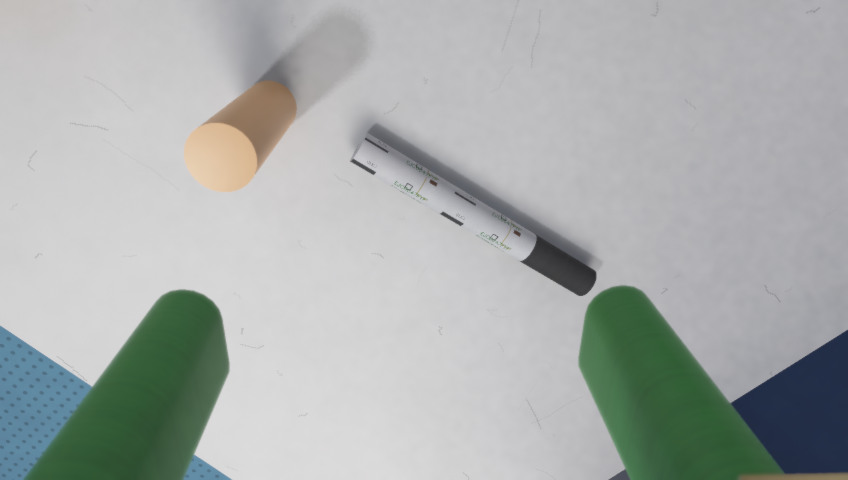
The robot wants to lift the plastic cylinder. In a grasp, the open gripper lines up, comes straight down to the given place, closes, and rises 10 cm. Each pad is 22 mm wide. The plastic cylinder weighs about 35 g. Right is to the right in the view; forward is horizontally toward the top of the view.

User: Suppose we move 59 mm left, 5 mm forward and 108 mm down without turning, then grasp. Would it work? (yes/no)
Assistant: yes

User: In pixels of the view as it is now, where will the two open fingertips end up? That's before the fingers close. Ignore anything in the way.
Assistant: [138, 150] and [327, 150]
